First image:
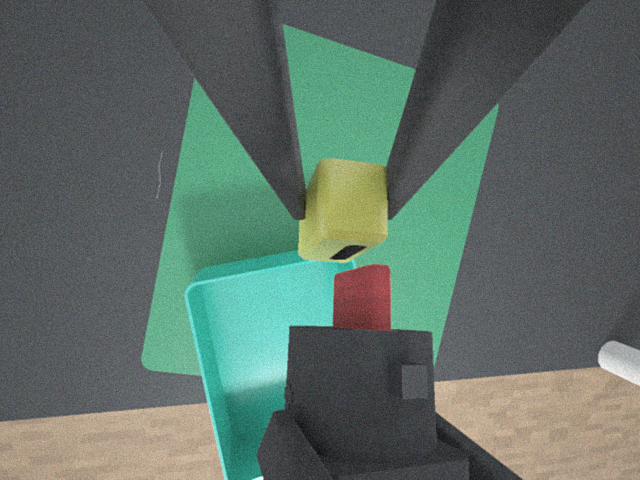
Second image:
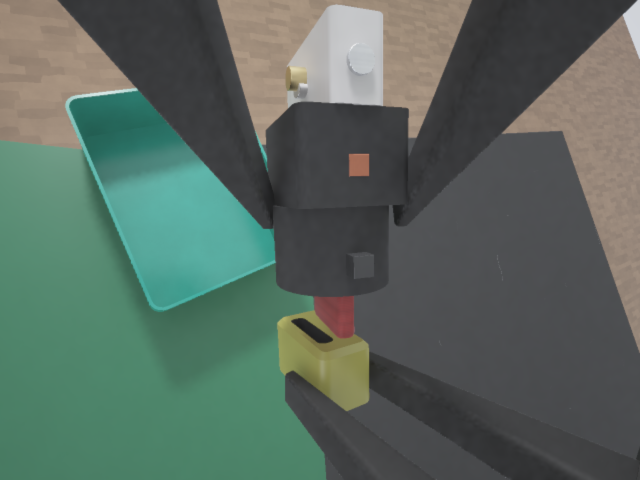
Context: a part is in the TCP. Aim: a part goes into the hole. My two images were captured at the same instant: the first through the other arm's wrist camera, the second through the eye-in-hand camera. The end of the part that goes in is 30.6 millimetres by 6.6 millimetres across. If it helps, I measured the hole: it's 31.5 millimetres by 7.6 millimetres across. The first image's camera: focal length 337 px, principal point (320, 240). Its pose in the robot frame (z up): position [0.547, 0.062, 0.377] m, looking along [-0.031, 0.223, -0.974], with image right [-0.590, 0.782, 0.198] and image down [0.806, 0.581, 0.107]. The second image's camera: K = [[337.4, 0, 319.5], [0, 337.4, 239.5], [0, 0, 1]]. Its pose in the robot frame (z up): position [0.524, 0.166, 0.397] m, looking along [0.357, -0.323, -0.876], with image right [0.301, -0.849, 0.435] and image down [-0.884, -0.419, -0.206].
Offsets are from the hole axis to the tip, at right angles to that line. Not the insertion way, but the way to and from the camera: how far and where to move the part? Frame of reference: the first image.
18.1 mm farther from the camera
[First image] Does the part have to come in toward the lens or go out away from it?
out
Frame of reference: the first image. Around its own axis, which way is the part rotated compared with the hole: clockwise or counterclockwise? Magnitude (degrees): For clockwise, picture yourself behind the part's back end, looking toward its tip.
clockwise, 9.7°
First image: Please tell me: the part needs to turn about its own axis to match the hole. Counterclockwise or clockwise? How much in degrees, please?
counterclockwise, 9.7°
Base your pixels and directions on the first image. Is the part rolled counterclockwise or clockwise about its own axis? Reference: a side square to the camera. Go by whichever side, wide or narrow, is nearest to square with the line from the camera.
clockwise
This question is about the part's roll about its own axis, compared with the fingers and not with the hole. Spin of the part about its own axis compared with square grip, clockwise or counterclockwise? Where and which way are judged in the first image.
counterclockwise
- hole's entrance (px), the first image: (346, 253)
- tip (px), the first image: (359, 270)
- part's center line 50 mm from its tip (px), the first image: (357, 438)
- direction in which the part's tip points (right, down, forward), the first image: [0.04, -0.97, 0.23]
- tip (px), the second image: (332, 323)
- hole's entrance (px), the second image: (310, 329)
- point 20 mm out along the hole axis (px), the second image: (309, 287)
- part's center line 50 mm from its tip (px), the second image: (330, 199)
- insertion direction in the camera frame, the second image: [0.03, 0.99, 0.15]
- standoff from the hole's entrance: 9.1 mm
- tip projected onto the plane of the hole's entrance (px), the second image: (333, 345)
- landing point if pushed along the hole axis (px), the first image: (359, 243)
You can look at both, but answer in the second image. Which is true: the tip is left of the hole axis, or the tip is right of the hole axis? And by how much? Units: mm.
right, 9.6 mm
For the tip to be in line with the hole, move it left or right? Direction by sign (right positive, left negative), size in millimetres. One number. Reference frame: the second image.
-9.6
